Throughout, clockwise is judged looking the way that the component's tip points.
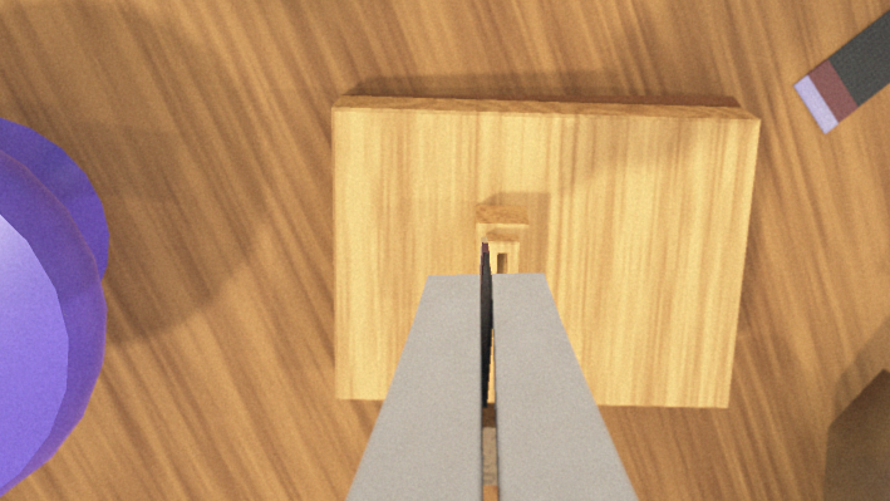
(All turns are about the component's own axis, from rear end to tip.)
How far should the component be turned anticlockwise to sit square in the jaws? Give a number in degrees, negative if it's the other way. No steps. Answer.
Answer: +5
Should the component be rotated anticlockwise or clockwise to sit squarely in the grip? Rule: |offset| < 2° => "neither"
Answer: Anticlockwise
